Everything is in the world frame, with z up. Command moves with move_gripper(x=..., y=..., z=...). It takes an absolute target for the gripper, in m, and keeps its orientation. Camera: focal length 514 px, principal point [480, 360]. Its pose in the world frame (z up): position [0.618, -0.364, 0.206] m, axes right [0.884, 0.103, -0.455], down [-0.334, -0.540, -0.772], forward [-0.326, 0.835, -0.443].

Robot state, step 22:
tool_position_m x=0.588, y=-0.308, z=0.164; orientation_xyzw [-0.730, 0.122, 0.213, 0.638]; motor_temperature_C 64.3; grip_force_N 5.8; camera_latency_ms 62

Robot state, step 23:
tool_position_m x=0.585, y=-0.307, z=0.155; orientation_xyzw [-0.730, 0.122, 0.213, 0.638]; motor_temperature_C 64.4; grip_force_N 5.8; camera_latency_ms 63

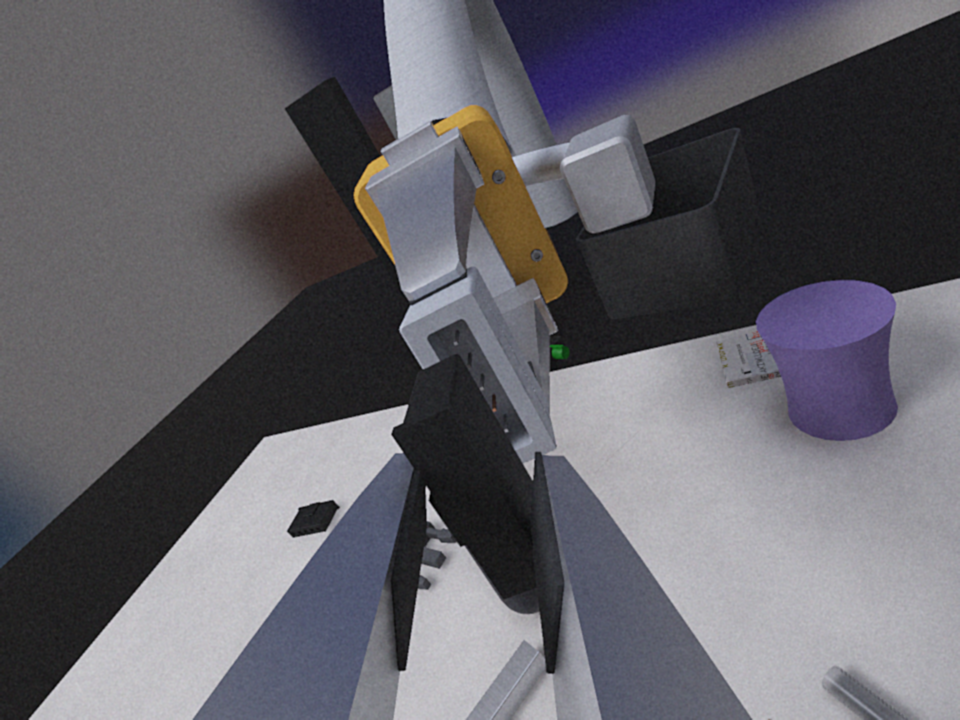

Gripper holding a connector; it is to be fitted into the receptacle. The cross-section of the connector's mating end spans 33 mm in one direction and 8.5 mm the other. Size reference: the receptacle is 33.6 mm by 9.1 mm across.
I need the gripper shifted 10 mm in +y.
move_gripper(x=0.585, y=-0.297, z=0.155)
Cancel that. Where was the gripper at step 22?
x=0.588, y=-0.308, z=0.164
